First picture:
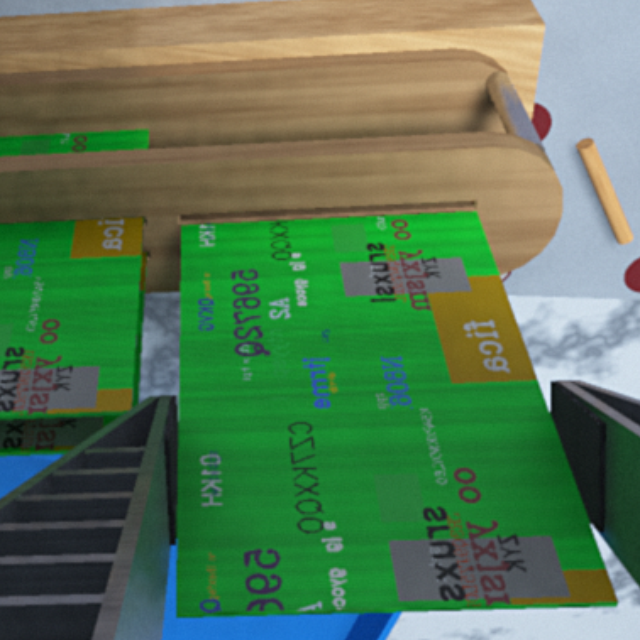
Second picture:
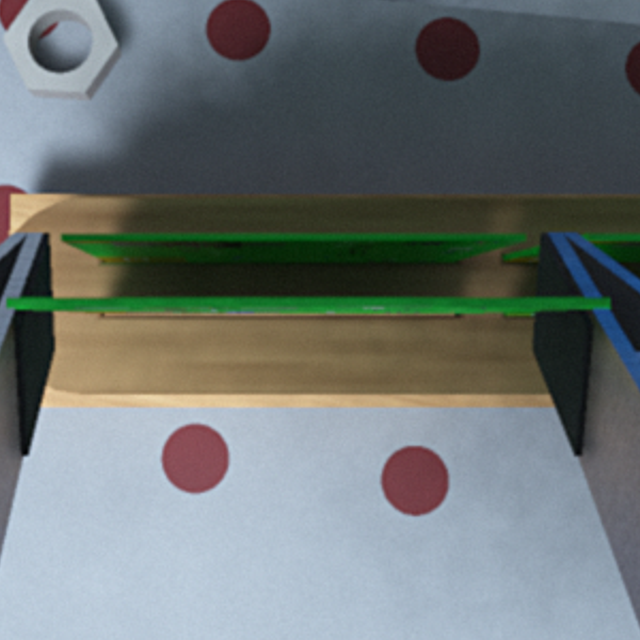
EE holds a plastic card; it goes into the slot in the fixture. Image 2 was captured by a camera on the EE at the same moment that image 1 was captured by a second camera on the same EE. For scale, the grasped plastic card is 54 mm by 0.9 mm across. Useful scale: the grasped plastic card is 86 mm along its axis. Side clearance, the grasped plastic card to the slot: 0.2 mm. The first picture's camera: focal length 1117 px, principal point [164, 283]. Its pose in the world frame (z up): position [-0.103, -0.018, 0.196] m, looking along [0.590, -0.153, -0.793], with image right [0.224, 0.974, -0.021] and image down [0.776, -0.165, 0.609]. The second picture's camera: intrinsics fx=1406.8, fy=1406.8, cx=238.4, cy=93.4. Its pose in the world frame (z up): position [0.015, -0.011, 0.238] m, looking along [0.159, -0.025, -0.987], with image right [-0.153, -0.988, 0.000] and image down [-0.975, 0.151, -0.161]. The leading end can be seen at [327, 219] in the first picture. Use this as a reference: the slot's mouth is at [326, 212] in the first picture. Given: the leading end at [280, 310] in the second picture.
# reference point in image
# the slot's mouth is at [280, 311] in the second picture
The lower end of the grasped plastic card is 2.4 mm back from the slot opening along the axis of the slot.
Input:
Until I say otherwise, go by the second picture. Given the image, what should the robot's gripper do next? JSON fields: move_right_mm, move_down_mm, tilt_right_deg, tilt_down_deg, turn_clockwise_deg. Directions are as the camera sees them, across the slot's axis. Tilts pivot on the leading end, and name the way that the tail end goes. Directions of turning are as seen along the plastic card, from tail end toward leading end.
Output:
{"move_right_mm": 0.1, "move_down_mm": 0.0, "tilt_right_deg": 0, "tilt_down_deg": 0, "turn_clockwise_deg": 0}
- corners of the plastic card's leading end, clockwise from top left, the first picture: [189, 224], [469, 211], [468, 215], [189, 228]
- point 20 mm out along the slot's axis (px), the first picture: [337, 277]
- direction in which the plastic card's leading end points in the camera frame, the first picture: [0.02, -0.61, 0.79]
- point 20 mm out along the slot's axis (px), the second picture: [284, 309]
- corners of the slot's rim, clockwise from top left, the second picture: [108, 307], [453, 307], [453, 315], [108, 315]
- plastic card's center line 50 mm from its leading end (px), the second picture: [293, 307]
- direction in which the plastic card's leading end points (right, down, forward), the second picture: [0.00, 0.16, 0.99]
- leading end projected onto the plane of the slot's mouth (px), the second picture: [279, 311]
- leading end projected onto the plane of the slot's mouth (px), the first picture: [326, 212]
